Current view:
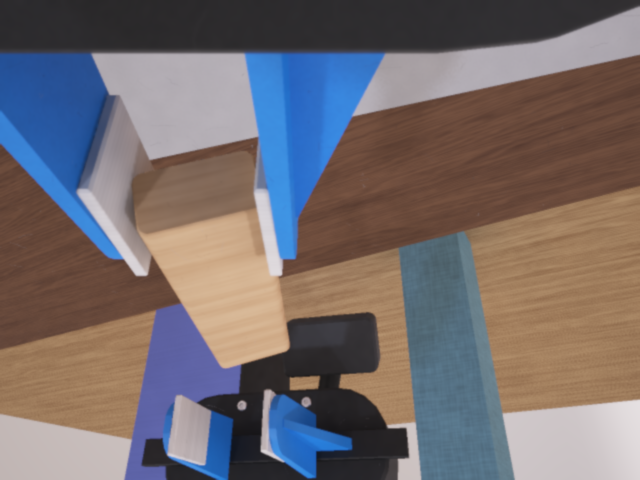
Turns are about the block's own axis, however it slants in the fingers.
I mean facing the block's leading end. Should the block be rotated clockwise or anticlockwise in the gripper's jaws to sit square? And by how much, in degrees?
anticlockwise, 17°
